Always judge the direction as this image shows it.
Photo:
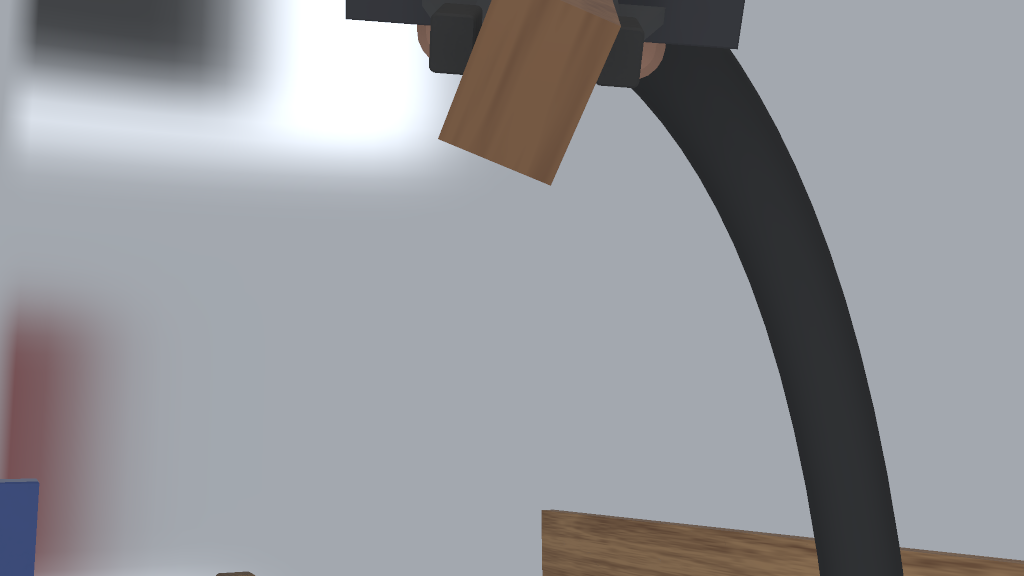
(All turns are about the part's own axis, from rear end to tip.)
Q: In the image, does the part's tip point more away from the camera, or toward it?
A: Toward
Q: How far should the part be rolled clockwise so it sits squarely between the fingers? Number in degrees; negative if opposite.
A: -18
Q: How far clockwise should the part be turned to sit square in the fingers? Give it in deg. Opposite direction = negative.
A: -18
